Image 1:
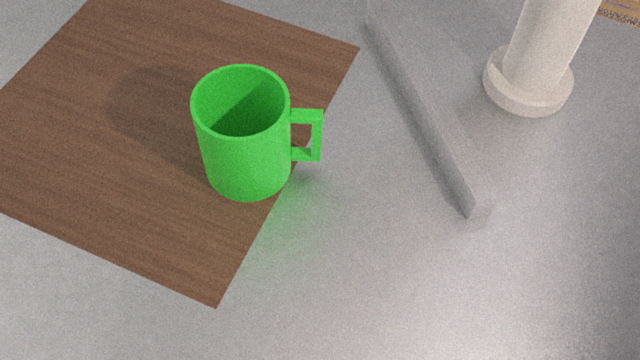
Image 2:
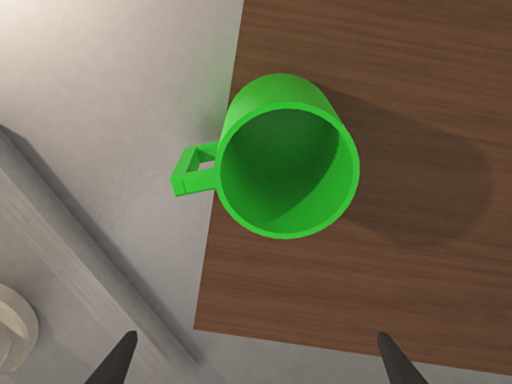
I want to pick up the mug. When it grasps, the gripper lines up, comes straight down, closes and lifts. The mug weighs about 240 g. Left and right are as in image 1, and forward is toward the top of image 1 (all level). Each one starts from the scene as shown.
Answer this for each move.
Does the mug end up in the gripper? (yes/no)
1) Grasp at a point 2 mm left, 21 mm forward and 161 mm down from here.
no
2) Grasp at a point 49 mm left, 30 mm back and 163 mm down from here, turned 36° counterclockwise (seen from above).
yes
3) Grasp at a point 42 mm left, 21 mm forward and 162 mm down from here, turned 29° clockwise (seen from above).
yes
